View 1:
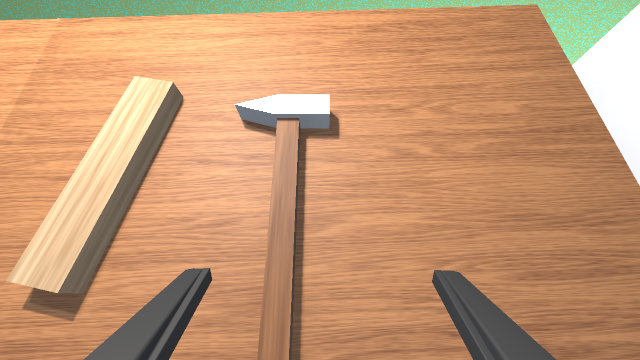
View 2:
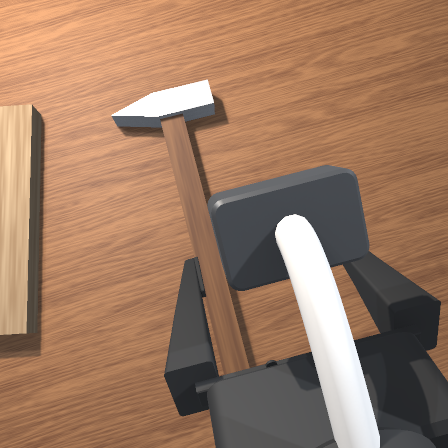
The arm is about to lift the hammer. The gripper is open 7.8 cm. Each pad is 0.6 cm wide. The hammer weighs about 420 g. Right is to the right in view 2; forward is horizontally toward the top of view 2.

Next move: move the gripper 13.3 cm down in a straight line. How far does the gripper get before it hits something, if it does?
About 11.9 cm
